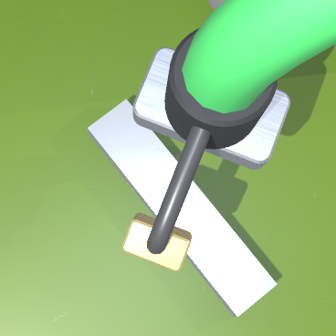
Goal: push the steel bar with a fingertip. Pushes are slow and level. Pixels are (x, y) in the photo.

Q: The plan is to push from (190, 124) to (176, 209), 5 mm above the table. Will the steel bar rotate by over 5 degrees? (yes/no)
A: yes
